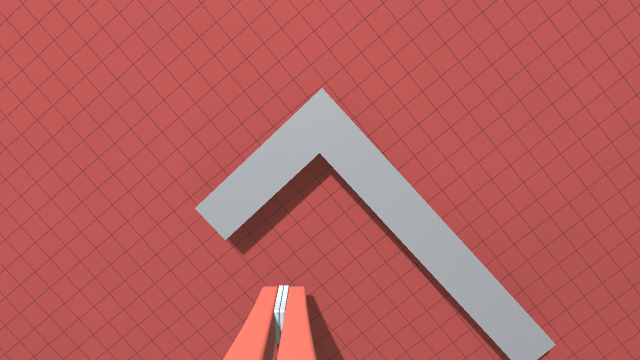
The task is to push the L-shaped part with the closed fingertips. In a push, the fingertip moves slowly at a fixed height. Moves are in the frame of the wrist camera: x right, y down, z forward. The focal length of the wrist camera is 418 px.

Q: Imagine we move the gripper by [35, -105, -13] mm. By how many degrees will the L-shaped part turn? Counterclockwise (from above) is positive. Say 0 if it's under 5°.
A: -37
